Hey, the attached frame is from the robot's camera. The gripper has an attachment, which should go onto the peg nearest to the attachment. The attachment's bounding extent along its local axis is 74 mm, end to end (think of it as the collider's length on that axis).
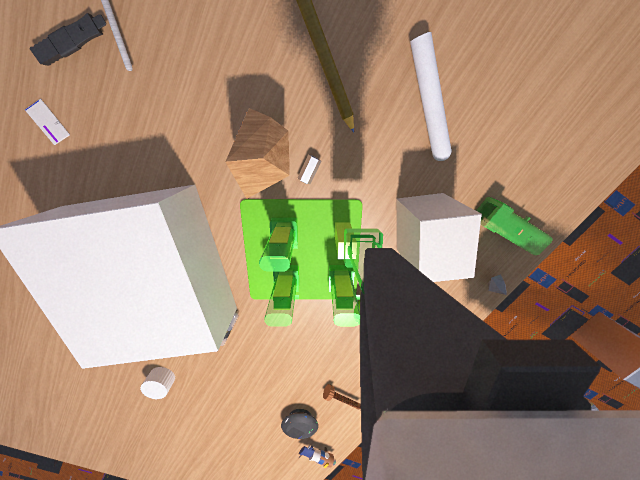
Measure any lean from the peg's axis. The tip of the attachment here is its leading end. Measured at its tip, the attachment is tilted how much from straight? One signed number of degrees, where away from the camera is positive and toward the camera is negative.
+8°
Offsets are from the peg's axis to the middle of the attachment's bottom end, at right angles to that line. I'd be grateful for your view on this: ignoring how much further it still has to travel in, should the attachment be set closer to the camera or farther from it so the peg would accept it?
farther
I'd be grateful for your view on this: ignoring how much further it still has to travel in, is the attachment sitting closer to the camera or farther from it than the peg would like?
closer
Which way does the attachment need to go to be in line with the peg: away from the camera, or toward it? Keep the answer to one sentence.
It needs to go away from the camera.
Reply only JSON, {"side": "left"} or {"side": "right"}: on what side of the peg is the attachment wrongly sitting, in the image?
{"side": "right"}
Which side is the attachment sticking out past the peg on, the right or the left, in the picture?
right
